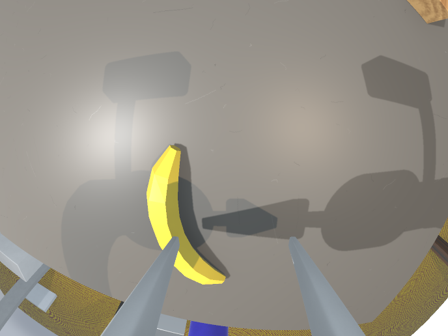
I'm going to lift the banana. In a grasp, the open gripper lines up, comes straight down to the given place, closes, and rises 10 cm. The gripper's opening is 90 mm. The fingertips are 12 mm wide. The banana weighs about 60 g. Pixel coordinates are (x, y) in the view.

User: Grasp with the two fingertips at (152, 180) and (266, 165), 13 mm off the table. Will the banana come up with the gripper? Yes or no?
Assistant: No
